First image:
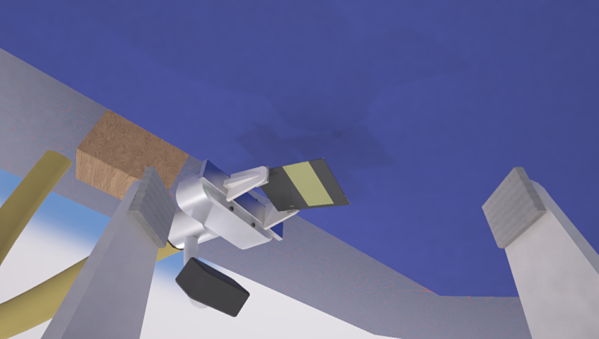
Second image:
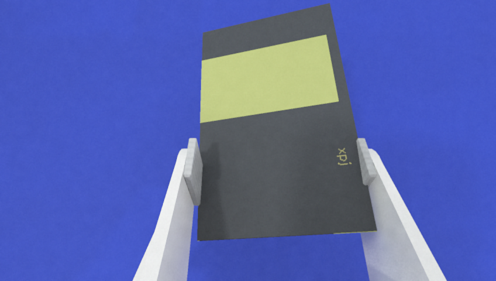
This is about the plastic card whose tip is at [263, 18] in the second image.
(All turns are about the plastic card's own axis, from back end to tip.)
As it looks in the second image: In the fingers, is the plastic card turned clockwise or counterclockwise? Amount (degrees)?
15 degrees counterclockwise

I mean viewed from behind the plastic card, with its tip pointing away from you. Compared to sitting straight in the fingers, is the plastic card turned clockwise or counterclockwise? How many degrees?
15 degrees counterclockwise

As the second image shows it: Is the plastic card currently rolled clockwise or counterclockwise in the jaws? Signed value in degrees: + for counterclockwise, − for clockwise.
15

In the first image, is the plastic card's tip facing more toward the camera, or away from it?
toward
